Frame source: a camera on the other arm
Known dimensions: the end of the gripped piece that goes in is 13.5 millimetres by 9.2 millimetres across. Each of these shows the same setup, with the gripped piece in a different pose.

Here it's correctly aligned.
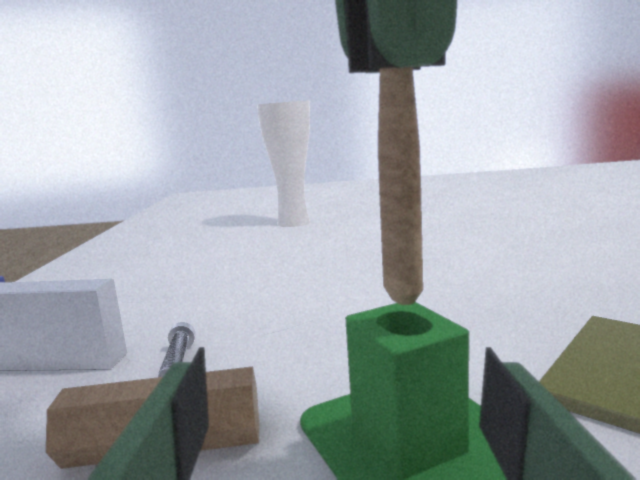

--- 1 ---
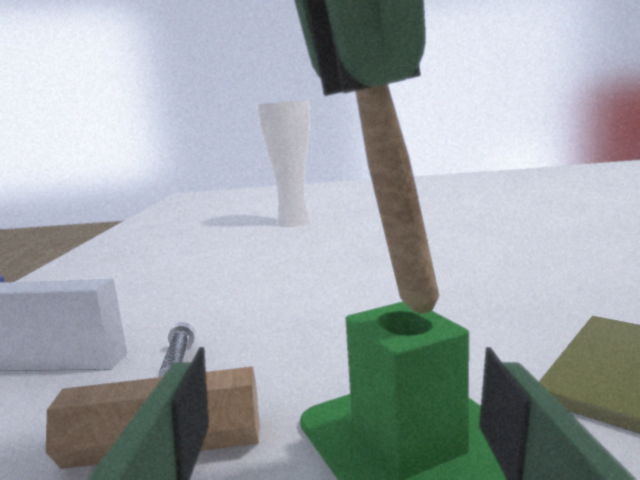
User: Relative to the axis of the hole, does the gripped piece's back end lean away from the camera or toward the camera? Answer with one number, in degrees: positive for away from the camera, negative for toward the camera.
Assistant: -5
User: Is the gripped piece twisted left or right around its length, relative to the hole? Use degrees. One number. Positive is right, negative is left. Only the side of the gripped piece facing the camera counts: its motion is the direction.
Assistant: 0
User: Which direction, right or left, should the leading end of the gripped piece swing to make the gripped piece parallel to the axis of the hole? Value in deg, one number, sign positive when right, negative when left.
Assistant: -10
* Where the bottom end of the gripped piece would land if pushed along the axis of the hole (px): (422, 321)
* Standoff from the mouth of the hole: 4.5 mm

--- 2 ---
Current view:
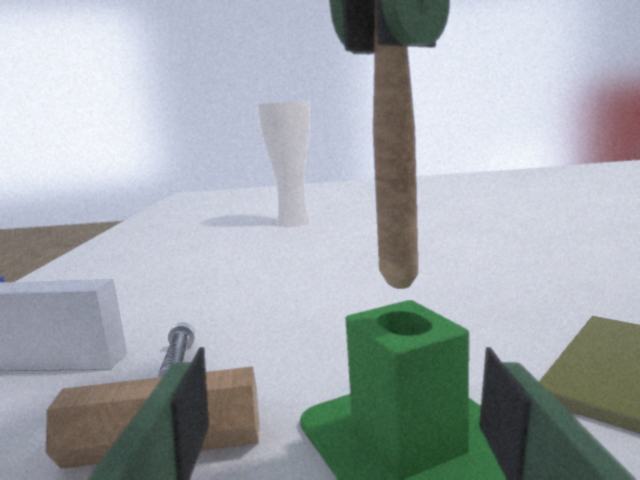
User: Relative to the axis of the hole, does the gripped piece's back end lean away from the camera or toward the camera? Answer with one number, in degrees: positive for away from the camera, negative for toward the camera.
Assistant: -2
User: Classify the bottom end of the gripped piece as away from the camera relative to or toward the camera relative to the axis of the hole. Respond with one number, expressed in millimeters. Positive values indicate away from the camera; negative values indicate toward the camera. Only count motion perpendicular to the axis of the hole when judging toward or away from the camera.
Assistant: 0.3
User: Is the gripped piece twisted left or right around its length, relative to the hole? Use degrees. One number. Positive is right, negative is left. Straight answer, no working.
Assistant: -2
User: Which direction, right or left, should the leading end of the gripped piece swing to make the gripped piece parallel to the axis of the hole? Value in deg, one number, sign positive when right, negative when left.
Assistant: 0
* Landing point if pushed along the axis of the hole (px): (400, 322)
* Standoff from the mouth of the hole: 12.1 mm

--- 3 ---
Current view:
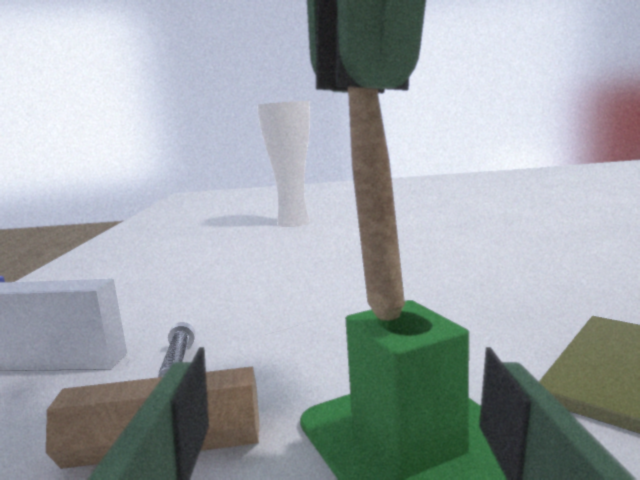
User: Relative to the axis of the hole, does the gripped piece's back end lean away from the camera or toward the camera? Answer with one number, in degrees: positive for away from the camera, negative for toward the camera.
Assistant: 7
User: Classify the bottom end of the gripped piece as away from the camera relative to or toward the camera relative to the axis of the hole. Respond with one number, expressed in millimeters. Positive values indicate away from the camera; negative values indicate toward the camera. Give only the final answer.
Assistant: -2.9
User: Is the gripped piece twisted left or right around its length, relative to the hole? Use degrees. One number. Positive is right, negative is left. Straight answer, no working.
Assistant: -8
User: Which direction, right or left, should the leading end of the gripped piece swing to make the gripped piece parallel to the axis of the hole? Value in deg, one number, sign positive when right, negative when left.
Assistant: -4
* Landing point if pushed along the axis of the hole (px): (387, 327)
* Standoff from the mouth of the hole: 3.5 mm

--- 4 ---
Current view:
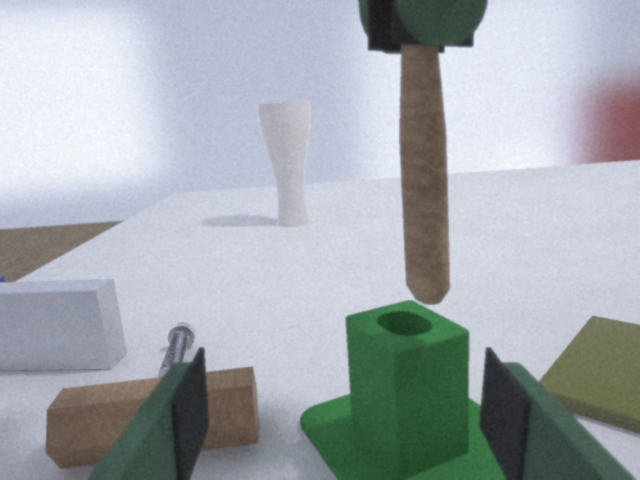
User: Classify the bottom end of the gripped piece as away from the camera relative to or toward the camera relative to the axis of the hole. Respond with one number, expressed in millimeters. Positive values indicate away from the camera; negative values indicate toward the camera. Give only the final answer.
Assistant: -9.0
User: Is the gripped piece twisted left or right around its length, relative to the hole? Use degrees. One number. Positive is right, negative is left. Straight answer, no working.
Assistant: 0
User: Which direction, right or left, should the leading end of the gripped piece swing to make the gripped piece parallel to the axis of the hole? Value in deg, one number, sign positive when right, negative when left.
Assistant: -1
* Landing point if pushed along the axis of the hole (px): (428, 336)
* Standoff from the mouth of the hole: 10.9 mm

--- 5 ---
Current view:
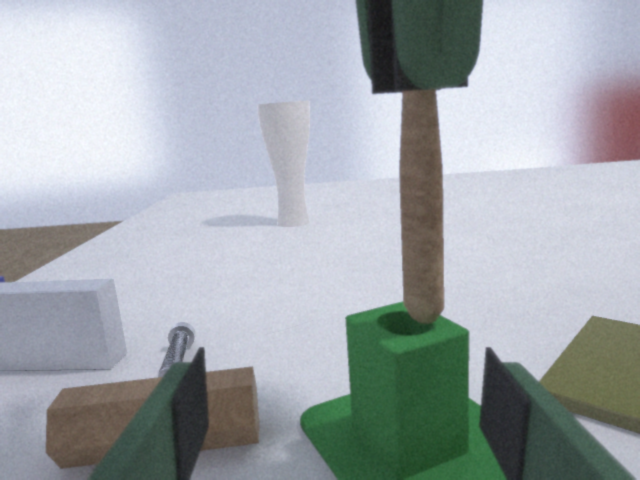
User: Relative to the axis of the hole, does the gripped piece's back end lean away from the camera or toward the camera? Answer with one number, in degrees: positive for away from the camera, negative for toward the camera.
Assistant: 0
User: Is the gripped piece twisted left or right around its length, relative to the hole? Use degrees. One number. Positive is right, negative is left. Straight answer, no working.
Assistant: 1
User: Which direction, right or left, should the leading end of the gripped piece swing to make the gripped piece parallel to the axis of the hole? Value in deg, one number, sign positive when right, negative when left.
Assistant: 0
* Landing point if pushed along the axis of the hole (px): (423, 322)
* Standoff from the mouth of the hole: 1.4 mm

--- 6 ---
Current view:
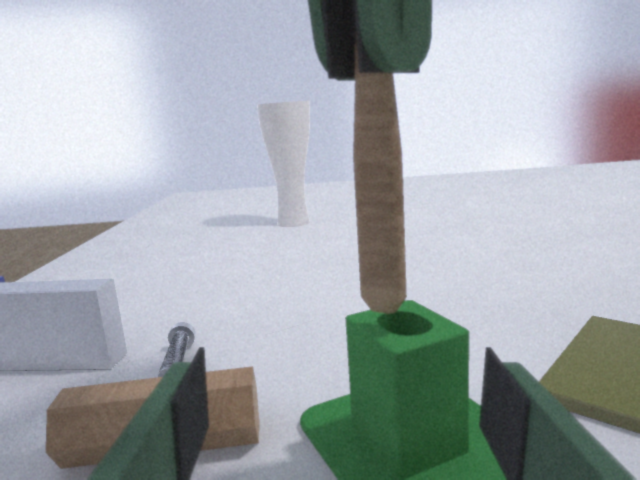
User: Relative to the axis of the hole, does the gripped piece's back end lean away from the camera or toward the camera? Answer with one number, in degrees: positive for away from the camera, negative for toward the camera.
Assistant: 0
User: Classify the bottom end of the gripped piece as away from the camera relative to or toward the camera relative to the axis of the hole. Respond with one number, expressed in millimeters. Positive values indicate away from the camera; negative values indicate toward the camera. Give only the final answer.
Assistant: -3.2
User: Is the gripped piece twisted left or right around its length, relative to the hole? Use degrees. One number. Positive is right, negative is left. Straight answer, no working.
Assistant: 38
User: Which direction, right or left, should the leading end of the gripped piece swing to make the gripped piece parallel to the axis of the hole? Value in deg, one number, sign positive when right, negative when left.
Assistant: 0
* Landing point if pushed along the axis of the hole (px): (384, 327)
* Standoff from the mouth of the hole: 5.9 mm

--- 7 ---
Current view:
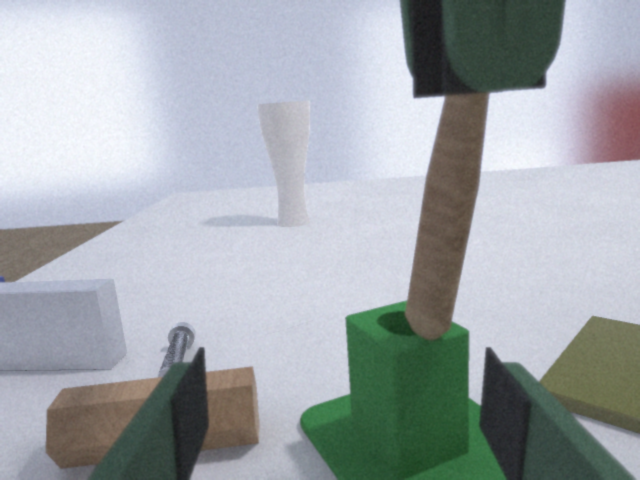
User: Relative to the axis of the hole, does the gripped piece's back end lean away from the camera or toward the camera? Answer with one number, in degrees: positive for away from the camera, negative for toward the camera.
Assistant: -10
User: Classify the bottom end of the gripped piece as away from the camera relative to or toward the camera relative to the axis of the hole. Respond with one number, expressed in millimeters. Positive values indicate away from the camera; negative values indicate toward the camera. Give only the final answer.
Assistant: -8.2
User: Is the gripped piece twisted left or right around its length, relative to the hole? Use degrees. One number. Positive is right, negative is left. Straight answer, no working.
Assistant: 13
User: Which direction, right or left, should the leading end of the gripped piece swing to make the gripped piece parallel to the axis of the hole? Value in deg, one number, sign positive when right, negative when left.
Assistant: 9
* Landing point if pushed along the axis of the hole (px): (425, 334)
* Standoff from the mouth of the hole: 1.1 mm
